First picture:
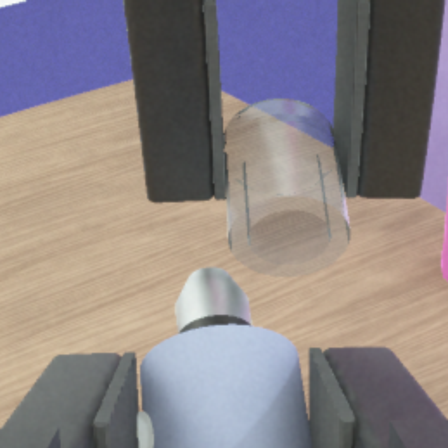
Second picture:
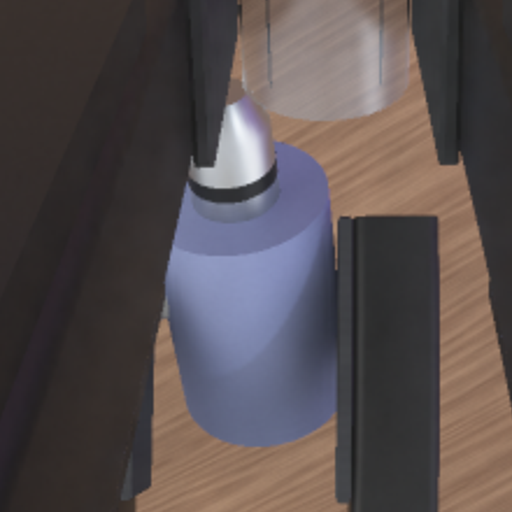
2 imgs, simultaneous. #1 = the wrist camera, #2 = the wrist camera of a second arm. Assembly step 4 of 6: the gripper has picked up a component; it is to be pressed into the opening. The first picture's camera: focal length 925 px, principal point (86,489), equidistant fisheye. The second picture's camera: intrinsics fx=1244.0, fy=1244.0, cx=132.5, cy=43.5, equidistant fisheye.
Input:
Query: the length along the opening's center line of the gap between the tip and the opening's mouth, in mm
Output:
4.2 mm
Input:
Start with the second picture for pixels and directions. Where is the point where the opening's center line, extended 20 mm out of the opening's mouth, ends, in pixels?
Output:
(326,222)
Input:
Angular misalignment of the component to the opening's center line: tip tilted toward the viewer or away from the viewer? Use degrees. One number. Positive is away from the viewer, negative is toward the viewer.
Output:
-4.3
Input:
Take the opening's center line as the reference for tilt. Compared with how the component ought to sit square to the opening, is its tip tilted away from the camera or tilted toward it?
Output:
Toward it
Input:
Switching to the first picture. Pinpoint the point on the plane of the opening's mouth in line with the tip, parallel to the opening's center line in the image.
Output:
(208,258)
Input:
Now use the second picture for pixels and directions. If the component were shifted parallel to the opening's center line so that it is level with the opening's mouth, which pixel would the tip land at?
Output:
(217,61)
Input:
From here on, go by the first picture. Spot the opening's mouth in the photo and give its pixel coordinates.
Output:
(289,238)
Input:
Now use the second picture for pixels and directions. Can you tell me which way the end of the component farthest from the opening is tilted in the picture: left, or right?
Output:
Right
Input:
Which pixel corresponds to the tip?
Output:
(219,92)
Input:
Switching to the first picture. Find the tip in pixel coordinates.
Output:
(208,279)
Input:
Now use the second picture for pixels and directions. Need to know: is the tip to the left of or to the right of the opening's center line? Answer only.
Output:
Left
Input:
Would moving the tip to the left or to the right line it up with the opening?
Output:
Right
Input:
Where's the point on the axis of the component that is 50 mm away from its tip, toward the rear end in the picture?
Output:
(264,380)
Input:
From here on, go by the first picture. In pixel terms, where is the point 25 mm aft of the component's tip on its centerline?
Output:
(225,425)
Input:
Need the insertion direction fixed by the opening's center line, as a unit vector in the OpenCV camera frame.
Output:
[0.05, -0.90, 0.43]
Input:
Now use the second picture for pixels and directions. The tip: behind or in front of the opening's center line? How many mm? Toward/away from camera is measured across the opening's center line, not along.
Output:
Behind, 5.0 mm
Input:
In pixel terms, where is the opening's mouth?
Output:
(325,77)
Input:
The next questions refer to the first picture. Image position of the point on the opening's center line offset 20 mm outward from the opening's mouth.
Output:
(299,345)
